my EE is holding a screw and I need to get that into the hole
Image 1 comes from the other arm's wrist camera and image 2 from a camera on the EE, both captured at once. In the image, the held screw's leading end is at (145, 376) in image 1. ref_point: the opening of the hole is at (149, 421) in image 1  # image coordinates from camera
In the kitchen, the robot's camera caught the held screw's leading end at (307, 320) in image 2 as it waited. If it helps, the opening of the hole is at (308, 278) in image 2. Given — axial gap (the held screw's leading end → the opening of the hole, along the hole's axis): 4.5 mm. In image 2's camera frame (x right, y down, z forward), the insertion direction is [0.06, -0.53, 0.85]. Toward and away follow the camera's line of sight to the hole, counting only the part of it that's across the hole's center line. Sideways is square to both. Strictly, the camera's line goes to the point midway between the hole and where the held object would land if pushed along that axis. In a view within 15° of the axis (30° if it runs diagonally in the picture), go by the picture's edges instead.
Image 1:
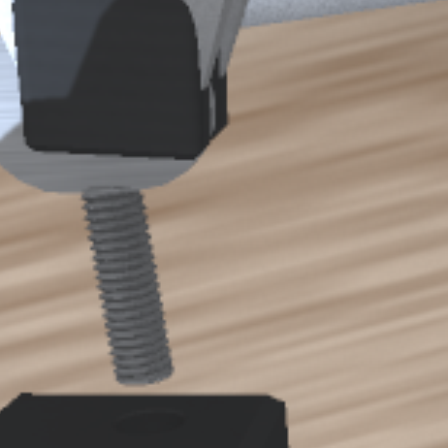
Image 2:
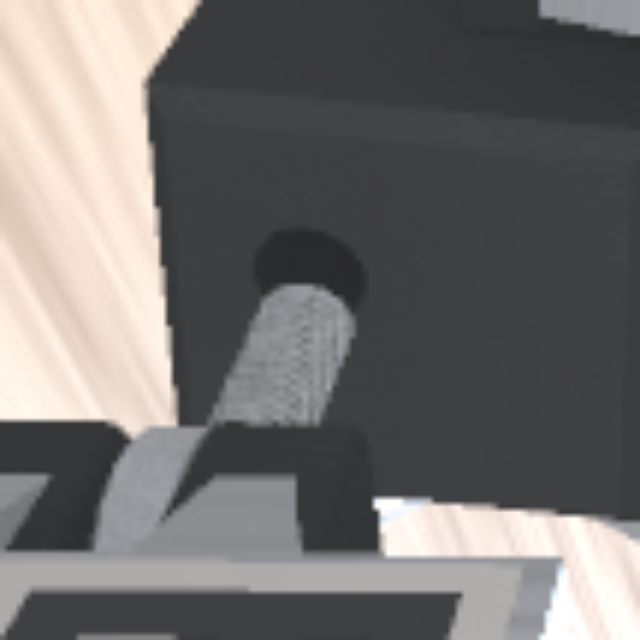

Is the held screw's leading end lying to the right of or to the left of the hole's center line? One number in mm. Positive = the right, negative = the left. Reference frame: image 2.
0.9
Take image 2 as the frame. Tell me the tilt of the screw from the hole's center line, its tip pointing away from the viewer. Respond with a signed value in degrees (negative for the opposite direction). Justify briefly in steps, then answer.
If it were straight, the screw would be seen about 37° from end-on
It's seen about 40° from end-on
Its rear end leans 40 - 37 = 3° away from the viewer, so its tip points toward the viewer
Answer: -3
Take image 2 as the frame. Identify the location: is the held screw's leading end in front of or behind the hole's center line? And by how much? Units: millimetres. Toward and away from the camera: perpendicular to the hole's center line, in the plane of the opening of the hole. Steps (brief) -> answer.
Image 2: tip at (307, 320), hole at (308, 278)
Image 1: tip at (145, 376), hole at (149, 421)
Let g be the gap along the axis, d the offset away from image 2's camera, and s the offset to the right in image 2
s ≈ 0.9 mm
In image 2 it looks 1.9 mm out along the axis: 0.59 g + 0.81 d = 1.9
In image 1 it looks 3.8 mm out along the axis: 0.94 g + 0.23 d - 0.26 s = 3.8
Solving: g = 4.5 mm, d = -0.9 mm
Answer: in front, 0.9 mm
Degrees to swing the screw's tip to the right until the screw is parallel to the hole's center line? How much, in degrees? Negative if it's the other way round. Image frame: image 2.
2
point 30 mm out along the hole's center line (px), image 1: (102, 55)
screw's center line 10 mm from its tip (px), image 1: (124, 259)
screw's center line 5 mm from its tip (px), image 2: (282, 379)
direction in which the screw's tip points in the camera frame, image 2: [0.05, -0.57, 0.82]
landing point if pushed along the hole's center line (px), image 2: (329, 273)
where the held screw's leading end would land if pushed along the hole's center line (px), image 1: (151, 426)
